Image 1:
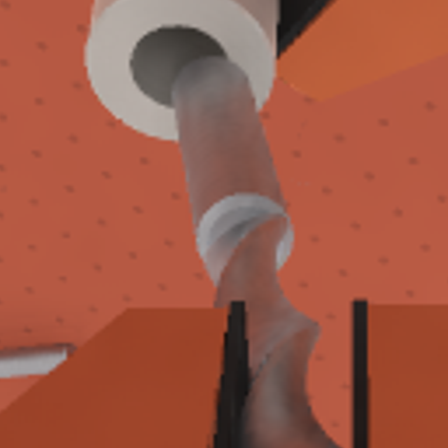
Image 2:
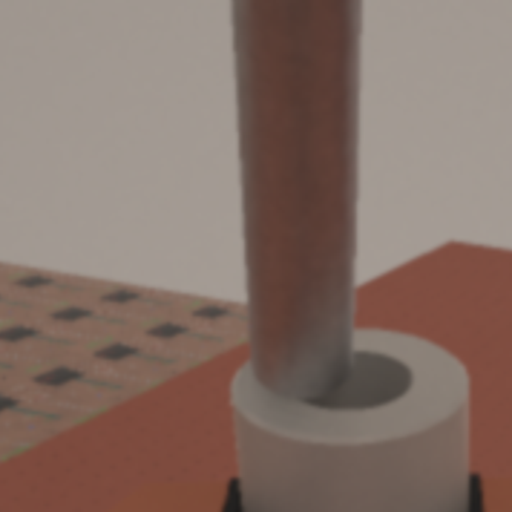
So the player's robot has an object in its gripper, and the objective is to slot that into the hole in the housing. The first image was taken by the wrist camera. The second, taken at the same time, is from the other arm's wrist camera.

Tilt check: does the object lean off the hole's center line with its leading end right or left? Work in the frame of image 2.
left

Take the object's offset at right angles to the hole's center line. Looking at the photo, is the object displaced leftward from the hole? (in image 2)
Yes

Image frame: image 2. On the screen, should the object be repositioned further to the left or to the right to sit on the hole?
It should be repositioned further to the right.

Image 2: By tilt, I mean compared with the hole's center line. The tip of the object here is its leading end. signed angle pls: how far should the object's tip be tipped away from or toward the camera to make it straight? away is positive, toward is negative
-18°

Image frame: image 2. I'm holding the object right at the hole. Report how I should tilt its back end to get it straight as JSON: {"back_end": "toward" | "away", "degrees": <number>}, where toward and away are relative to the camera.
{"back_end": "away", "degrees": 18}

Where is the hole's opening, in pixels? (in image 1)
(180, 68)

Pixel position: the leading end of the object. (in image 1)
(211, 92)

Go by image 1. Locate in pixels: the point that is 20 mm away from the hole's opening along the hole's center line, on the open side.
(167, 185)

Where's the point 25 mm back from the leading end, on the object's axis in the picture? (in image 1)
(231, 178)

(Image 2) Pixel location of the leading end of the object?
(302, 368)

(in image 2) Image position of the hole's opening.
(350, 379)

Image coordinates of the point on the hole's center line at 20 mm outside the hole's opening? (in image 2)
(339, 148)

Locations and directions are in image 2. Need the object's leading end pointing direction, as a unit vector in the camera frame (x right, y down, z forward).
[-0.07, 0.61, 0.79]

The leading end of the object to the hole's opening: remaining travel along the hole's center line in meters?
0.0012 m

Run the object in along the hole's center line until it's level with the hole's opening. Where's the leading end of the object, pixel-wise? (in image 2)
(303, 381)

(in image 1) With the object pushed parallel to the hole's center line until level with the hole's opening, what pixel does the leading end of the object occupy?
(212, 85)
